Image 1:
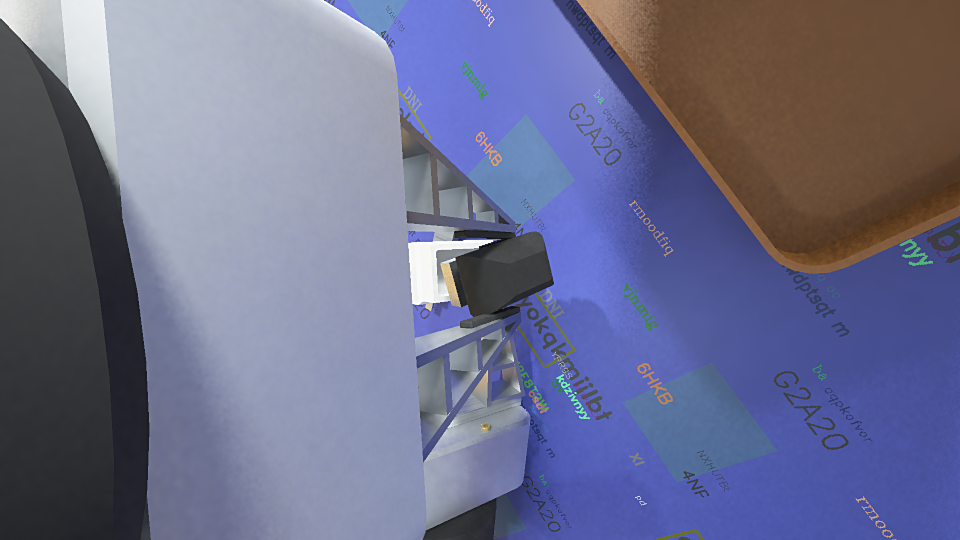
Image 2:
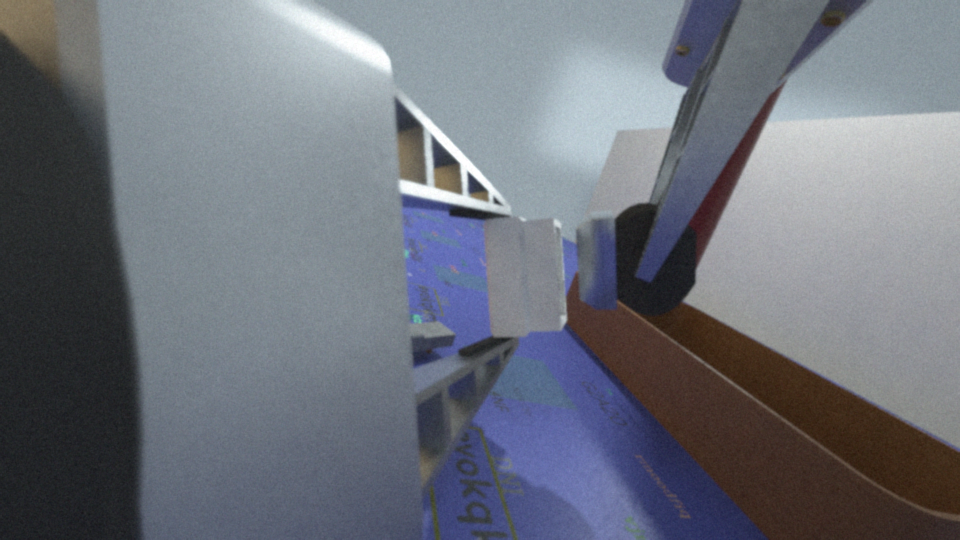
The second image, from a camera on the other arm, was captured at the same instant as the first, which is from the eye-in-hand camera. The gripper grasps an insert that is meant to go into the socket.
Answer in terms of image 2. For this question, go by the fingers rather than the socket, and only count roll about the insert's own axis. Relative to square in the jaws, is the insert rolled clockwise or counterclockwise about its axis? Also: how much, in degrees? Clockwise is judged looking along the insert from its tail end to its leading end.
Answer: counterclockwise, 13°
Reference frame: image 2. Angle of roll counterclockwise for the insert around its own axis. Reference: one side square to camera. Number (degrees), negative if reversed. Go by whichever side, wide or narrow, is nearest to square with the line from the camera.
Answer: 14
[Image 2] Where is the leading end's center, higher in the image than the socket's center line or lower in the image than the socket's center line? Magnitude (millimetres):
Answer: higher, 4.1 mm
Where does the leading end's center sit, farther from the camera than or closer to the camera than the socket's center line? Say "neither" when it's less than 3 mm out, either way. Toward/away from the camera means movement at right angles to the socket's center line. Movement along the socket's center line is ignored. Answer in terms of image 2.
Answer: neither
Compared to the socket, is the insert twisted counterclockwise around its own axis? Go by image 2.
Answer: yes
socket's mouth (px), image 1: (471, 270)
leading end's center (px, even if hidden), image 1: (471, 272)
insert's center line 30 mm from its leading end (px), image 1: (519, 272)
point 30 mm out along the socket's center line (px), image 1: (516, 271)
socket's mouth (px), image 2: (560, 273)
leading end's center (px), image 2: (578, 260)
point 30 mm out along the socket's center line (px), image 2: (652, 268)
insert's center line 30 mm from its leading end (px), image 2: (672, 255)
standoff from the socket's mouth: 6.3 mm
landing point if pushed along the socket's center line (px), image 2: (559, 261)
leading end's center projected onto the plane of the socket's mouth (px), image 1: (463, 272)
